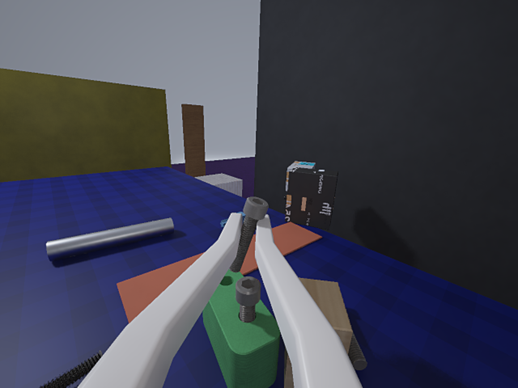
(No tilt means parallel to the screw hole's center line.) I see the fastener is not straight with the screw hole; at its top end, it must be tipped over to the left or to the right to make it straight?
It must be tipped to the left.
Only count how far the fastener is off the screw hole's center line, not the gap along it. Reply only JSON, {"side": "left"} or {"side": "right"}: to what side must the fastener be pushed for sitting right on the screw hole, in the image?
{"side": "left"}
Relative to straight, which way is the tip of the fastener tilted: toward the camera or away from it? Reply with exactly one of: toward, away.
away
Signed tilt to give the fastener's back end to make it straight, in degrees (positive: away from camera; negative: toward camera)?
+6°
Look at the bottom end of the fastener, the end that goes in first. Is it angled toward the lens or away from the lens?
away
